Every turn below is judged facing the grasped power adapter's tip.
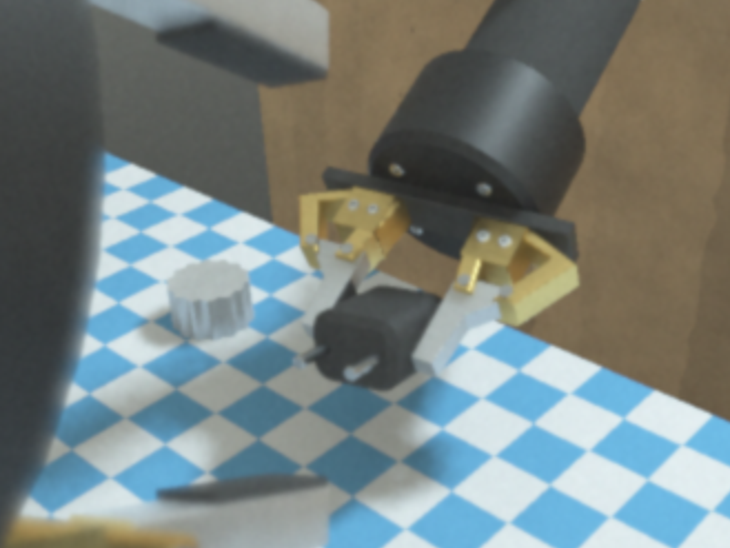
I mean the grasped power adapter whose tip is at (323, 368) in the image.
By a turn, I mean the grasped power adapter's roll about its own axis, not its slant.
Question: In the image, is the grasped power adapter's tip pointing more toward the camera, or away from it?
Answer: Toward
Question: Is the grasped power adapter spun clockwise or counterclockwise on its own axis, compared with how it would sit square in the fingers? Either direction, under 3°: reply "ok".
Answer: Counterclockwise
